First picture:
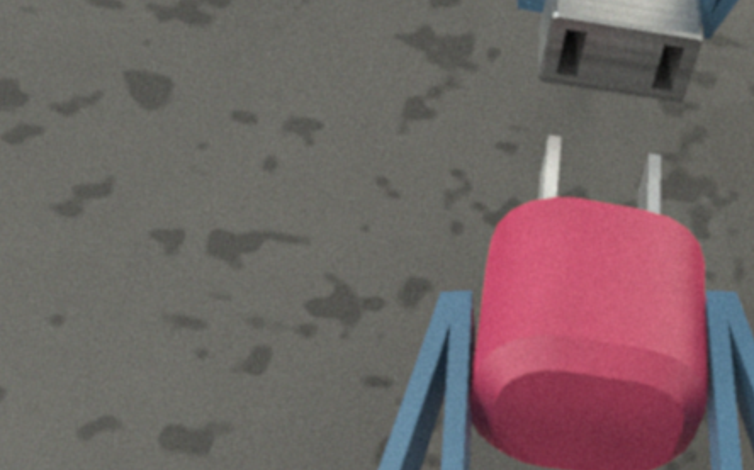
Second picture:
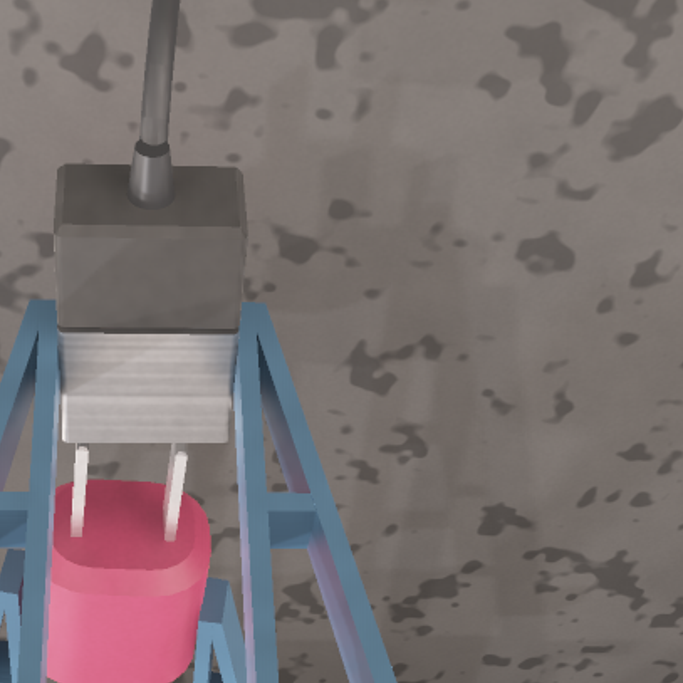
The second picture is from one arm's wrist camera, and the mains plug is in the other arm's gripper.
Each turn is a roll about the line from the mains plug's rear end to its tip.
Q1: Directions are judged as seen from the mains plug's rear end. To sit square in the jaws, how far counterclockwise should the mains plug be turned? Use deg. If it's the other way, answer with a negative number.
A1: 10

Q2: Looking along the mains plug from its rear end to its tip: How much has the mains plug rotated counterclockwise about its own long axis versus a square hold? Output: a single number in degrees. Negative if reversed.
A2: -10

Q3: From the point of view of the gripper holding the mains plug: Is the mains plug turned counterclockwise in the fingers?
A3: No

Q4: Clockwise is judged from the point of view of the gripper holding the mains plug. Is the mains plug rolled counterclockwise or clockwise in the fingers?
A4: Clockwise
